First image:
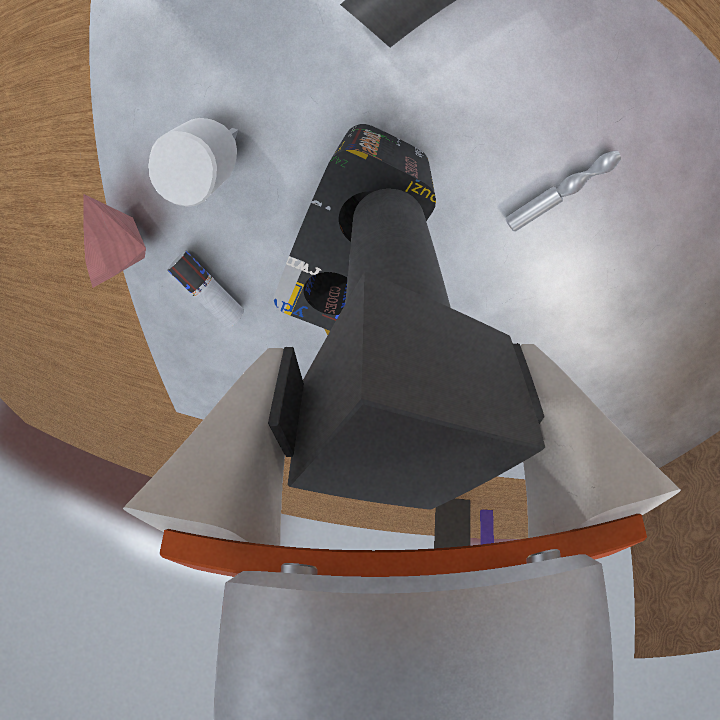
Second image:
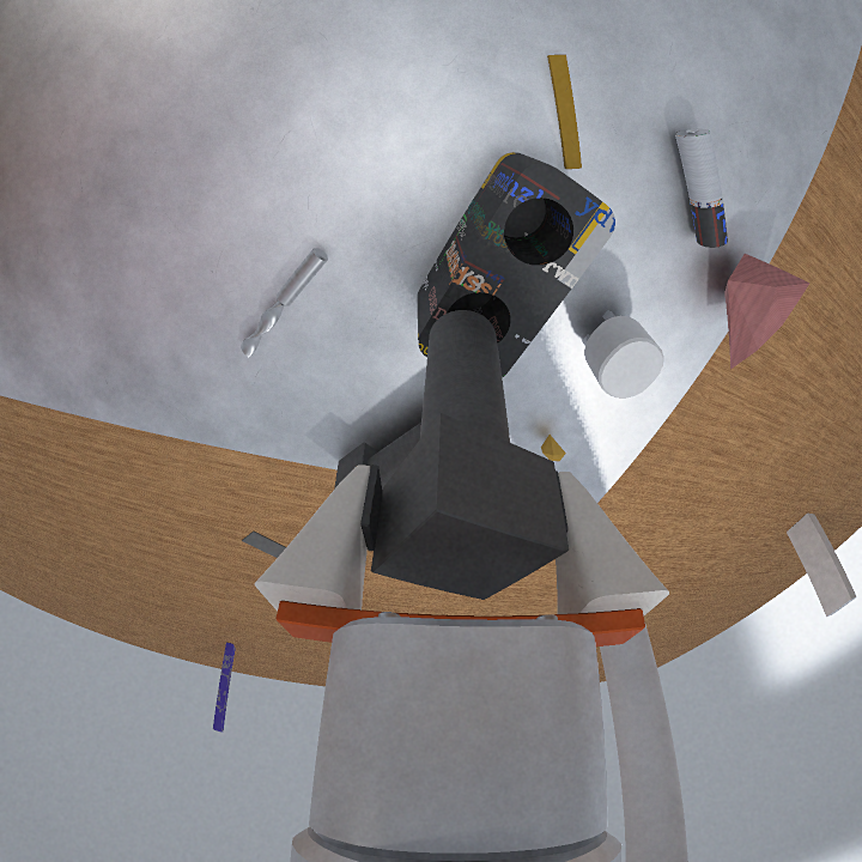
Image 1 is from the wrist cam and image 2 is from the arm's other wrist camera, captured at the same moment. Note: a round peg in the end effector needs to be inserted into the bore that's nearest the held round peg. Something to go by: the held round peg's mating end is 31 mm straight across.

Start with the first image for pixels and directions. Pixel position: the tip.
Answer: (388, 221)

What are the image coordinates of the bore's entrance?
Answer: (372, 221)

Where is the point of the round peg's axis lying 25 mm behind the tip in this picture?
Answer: (391, 250)

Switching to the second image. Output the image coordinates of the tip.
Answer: (462, 339)

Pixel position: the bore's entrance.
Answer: (478, 322)

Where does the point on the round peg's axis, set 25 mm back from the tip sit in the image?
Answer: (463, 371)

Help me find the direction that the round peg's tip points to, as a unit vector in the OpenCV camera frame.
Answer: [0.05, -0.71, 0.70]

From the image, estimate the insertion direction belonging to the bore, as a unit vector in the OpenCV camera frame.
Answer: [-0.04, -0.68, 0.73]

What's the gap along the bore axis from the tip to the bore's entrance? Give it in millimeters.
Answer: 7.9 mm

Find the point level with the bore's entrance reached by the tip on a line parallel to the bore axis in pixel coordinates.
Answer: (461, 331)

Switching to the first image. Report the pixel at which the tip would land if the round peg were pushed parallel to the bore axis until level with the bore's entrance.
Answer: (389, 213)

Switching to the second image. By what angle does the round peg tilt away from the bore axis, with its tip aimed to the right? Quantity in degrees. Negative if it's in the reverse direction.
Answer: 5

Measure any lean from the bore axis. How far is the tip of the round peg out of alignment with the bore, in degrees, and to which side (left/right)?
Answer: 5 degrees, right

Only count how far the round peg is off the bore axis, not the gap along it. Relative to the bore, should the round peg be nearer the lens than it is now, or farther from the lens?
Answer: Nearer

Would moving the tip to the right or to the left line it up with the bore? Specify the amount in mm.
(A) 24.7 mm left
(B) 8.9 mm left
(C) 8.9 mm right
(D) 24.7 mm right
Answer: C

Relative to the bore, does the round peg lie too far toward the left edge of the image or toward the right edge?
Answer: It lies too far toward the left edge.

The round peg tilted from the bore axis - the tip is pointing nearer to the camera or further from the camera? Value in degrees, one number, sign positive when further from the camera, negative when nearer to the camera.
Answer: -1
